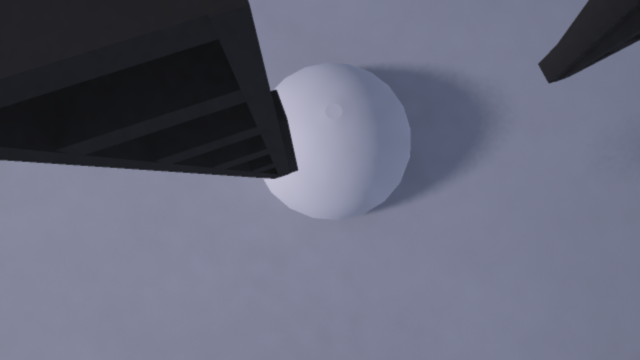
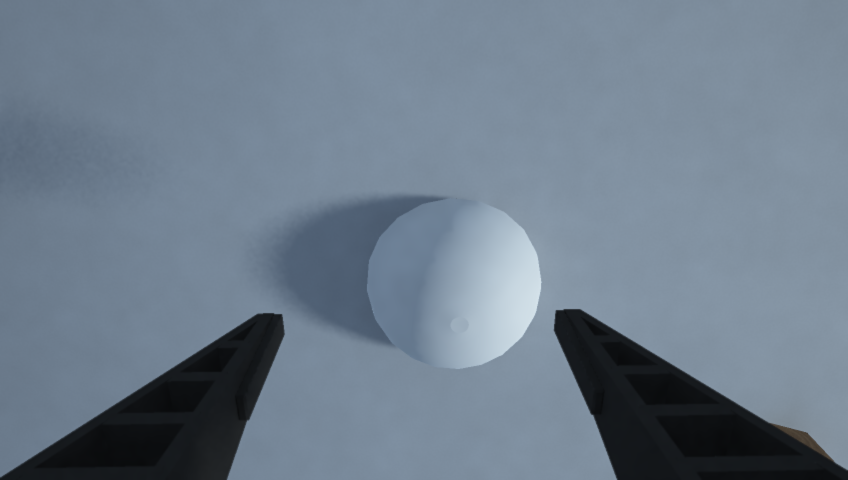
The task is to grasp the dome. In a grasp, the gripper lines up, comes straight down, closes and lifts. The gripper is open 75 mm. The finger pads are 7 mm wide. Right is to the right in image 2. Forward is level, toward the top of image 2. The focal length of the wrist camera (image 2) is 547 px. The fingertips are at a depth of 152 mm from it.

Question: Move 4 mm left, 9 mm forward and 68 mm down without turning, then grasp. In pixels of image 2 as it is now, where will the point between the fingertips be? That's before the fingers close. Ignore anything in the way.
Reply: (408, 212)

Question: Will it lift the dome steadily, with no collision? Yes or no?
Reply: No

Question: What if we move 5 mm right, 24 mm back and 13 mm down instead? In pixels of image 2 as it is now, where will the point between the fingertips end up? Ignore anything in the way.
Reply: (433, 366)

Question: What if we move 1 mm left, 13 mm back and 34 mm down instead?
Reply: (415, 304)
